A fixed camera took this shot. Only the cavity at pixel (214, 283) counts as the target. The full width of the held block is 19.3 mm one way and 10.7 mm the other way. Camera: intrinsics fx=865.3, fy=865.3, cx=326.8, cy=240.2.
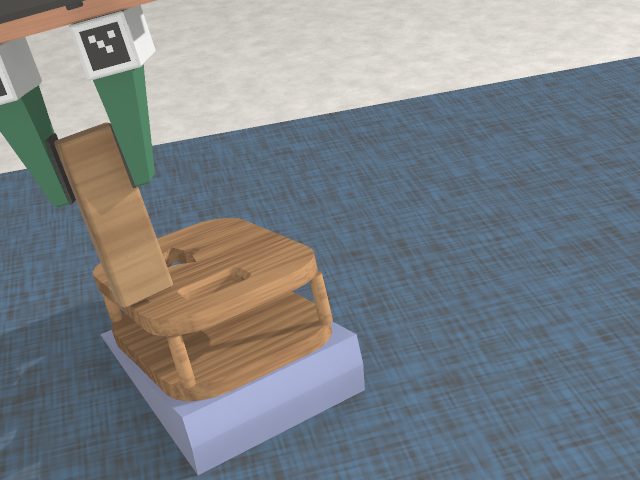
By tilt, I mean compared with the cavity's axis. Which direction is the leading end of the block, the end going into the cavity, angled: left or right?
right

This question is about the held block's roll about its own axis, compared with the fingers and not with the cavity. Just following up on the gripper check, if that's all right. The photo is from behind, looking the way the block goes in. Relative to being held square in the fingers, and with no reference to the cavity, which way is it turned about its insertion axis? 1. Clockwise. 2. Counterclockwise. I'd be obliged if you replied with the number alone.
2

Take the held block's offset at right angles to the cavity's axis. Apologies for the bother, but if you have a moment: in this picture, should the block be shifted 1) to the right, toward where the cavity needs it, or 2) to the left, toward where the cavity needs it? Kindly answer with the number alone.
1

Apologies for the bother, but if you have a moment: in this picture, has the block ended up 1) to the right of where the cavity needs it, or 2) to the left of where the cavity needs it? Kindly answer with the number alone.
2

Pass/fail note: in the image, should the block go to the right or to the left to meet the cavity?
To the right
